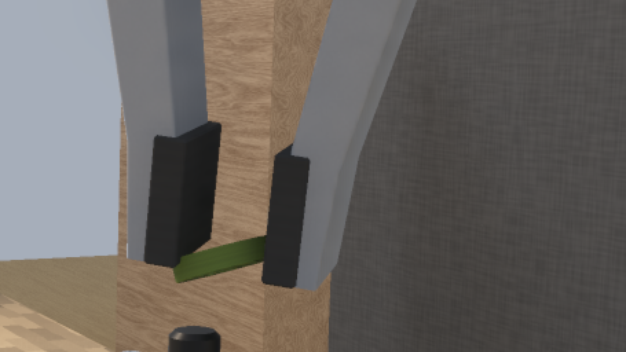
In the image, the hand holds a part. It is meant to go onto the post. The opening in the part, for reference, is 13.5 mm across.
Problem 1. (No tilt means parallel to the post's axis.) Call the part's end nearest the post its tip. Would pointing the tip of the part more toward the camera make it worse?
Yes

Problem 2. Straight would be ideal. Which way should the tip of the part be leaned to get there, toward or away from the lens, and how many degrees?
Away from the lens, 11°

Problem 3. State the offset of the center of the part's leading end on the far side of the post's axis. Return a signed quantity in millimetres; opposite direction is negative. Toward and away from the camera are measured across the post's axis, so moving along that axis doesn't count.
6.7

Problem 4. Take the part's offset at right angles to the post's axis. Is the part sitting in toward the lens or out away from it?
out

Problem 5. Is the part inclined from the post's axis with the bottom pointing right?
Yes

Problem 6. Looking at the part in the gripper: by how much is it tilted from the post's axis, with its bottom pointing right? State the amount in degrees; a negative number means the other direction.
16
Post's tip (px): (194, 330)
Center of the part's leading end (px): (229, 269)
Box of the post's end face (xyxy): [174, 325, 215, 334]
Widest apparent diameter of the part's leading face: 108 px
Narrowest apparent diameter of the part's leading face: 3 px
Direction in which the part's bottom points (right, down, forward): [0.25, 0.97, -0.07]
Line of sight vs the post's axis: 78°
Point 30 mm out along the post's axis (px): (198, 189)
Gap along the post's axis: 12.0 mm
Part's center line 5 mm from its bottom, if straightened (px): (229, 247)
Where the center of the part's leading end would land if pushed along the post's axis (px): (227, 324)
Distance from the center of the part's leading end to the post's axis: 9.6 mm
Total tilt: 19°
